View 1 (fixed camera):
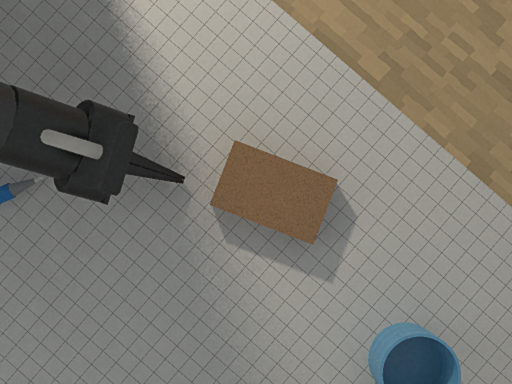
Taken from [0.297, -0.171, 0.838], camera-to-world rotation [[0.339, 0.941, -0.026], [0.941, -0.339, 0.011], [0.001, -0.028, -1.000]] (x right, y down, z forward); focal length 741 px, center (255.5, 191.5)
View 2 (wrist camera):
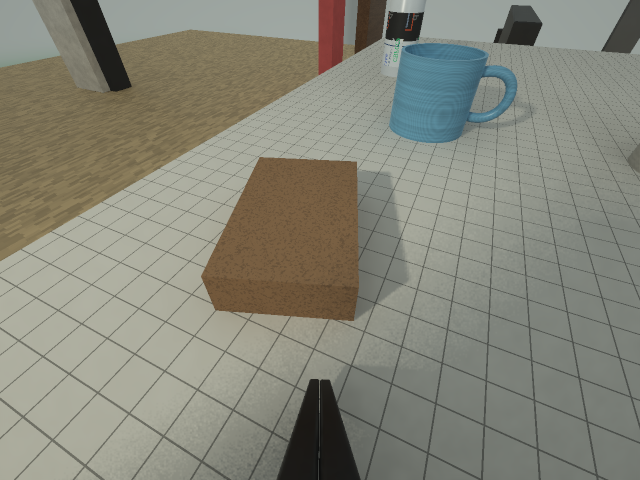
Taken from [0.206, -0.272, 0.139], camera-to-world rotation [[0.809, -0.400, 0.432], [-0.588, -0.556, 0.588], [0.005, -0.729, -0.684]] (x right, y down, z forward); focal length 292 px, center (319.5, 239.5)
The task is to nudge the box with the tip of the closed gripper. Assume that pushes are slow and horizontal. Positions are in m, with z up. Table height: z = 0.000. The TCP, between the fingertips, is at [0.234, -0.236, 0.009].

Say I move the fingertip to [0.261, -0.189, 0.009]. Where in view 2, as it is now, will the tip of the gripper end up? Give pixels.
[311, 288]

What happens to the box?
It slides along with almost no turn.
